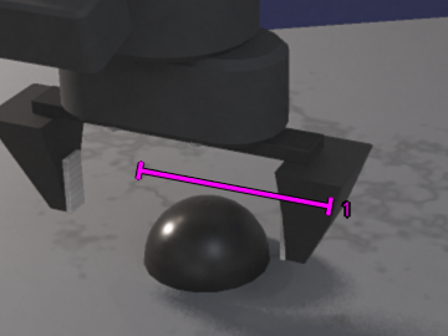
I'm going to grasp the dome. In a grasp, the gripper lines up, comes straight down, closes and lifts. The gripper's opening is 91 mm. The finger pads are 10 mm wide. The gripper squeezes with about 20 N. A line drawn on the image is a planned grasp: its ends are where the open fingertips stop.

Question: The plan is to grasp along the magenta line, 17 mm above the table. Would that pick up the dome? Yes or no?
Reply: No
